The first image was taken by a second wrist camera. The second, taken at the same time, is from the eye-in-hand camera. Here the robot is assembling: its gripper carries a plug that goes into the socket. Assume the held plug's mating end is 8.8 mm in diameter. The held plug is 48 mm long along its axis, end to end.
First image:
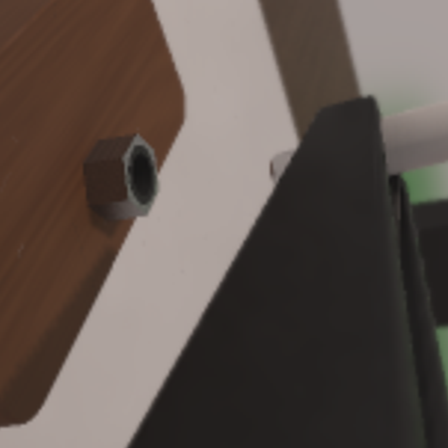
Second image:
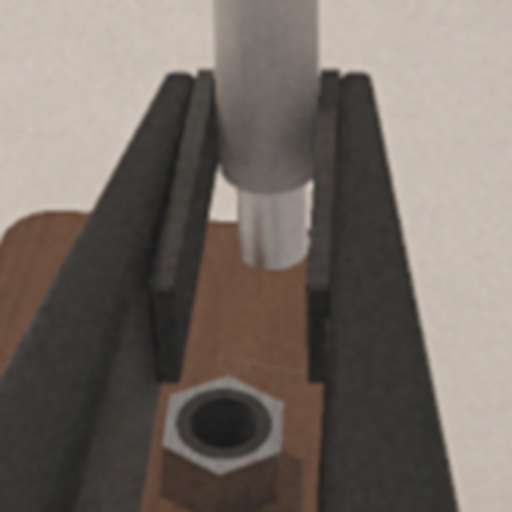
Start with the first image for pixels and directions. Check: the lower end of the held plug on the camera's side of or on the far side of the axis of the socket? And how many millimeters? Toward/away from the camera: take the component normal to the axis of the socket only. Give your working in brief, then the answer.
The first image: leading end at x=275, y=174, socket at x=142, y=174
The second image: leading end at x=273, y=256, socket at x=224, y=423
Let g be the gap along the axis, d the offset away from the first image's camera, and s the offset downward in the first image
s ≈ 4.5 mm
In the first image it looks 27.5 mm out along the axis: 0.91 g + 0.42 d - 0.01 s = 27.5
In the second image it looks 4.6 mm across the axis (right is positive): 0.55 d + 0.83 s = 4.6
Solving: g = 29.5 mm, d = 1.6 mm
So: Far side, 1.6 mm
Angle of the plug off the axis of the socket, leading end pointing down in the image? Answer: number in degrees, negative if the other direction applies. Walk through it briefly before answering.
Leading end at x=275, y=174
30 mm back along its center line: x=405, y=141
If it were straight, that would be at x=408, y=153
The difference has a component of 12.5 px up in the image
At about 4.64 px/mm, that's 12.5 / 4.64 = 2.7 mm
Its tail end leans asin(2.7 / 30) = 5° that way, so its leading end points down in the image
So: 5
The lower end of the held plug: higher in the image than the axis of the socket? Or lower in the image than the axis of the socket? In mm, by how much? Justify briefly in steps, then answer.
Leading end at x=275, y=174, socket at x=142, y=174
Gap along the axis ≈ 29.5 mm
Pushed straight in, it lands at x=147, y=194
Its miss has a component of 20.2 px down in the image
Scale that way ≈ 4.53 px/mm
Offset = 20.2 / 4.53 = 4.5 mm
So: Lower, 4.5 mm
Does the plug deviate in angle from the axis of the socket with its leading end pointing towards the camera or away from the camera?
Away
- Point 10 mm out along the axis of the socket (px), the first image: x=185, y=167
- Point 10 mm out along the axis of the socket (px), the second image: x=228, y=366
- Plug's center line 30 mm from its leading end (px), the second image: x=266, y=52
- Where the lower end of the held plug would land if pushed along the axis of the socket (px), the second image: x=257, y=430
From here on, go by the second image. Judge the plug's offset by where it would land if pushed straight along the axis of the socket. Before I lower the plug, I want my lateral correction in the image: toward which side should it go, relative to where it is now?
The left.
